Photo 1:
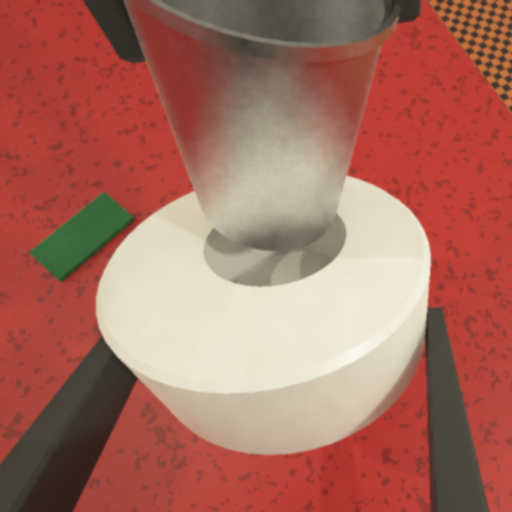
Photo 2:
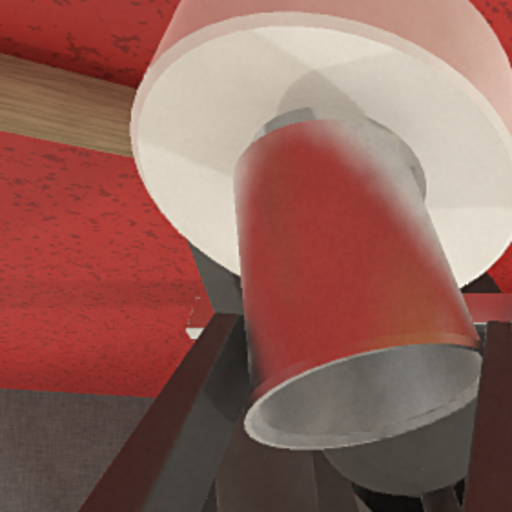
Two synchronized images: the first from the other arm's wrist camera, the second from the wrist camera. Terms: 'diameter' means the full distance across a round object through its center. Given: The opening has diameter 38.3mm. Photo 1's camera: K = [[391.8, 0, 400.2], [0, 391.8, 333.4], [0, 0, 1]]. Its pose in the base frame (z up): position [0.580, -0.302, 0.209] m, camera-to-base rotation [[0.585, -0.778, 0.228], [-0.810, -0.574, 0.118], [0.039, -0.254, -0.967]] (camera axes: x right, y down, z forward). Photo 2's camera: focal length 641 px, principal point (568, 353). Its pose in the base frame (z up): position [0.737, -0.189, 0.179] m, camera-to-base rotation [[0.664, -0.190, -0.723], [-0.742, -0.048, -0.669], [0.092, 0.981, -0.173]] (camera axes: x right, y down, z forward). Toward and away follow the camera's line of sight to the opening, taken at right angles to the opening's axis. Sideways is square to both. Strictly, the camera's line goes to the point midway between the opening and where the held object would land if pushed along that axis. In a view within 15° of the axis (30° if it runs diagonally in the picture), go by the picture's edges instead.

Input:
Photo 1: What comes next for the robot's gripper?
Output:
Swing the grasped cup's back end 10° left and 16° away from the camera, pivoting on its leading end. Move the grasped cup 2 mm left and 7 mm towards the camera. Then guide it straight in.
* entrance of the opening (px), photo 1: (276, 237)
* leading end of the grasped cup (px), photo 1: (271, 198)
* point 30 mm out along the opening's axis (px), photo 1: (241, 123)
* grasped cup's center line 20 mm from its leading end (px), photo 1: (268, 132)
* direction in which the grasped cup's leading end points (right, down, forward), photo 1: [-0.26, 0.44, 0.86]
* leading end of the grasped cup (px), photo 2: (325, 181)
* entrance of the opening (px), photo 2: (340, 181)
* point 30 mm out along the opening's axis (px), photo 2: (323, 281)
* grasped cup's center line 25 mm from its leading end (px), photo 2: (350, 281)
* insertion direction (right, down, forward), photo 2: [-0.09, -0.82, 0.56]
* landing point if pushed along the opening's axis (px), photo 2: (329, 157)
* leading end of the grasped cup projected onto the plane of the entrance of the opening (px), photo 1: (278, 222)
